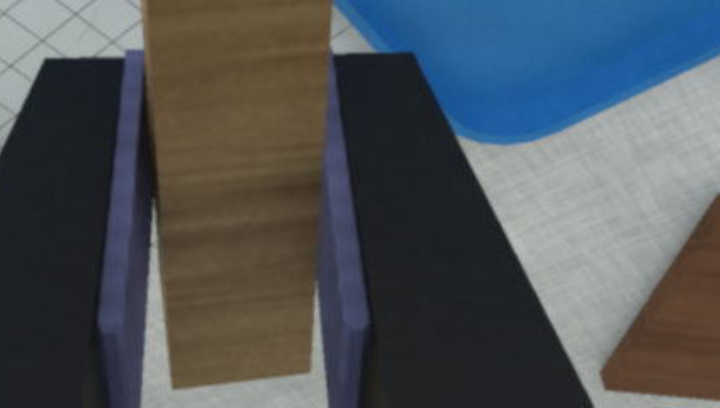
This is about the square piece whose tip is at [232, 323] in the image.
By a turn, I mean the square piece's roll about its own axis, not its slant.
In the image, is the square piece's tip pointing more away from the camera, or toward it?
Away

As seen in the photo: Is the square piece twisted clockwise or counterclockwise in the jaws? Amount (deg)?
Counterclockwise, 7°
